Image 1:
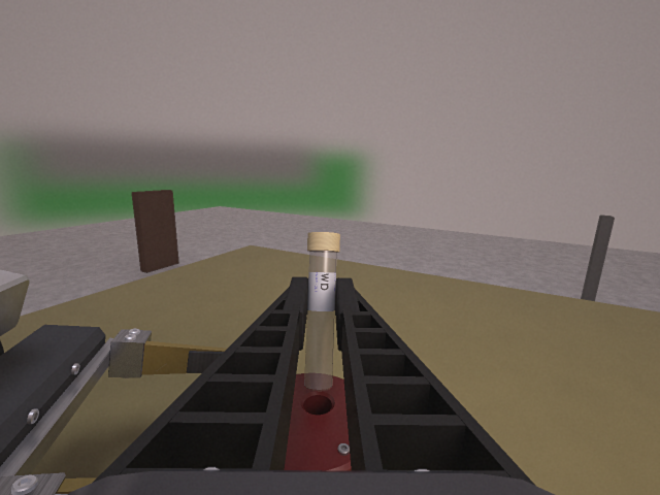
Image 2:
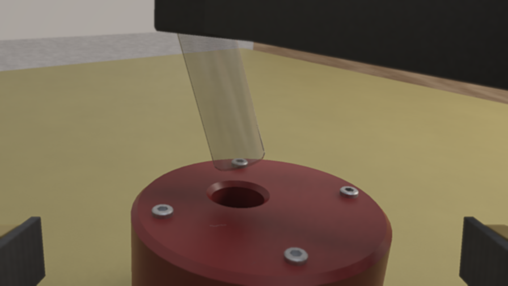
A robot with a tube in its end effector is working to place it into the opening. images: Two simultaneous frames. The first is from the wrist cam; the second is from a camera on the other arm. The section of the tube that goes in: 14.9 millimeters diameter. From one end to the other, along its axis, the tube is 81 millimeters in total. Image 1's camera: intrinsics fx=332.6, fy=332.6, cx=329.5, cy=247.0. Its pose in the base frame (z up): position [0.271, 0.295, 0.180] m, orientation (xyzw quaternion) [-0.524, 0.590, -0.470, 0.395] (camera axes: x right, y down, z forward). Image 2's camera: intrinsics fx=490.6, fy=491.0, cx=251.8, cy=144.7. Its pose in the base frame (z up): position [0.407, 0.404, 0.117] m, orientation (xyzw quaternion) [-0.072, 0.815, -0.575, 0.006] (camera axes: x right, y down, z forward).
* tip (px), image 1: (318, 386)
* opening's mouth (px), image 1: (317, 402)
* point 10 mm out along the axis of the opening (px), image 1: (318, 386)
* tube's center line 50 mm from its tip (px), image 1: (321, 291)
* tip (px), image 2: (240, 162)
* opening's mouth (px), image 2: (238, 193)
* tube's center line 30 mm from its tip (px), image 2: (212, 57)
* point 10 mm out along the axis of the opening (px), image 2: (240, 161)
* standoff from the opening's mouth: 9.7 mm
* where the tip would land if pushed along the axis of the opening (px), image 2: (238, 193)
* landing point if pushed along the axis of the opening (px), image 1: (317, 402)
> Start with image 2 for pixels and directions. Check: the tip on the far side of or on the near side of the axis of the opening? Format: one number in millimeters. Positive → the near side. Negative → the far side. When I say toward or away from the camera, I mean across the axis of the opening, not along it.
0.0
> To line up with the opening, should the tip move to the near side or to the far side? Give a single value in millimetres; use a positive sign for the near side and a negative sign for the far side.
0.0
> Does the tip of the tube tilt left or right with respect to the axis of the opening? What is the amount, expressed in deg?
right, 18.2°
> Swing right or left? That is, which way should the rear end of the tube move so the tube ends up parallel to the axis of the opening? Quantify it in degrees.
right, 18.2°
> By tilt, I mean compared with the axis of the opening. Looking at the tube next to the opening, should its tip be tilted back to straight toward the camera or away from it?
Its tip should be tilted back away from the camera.
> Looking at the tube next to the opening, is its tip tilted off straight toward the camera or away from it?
Its tip is tilted off toward the camera.
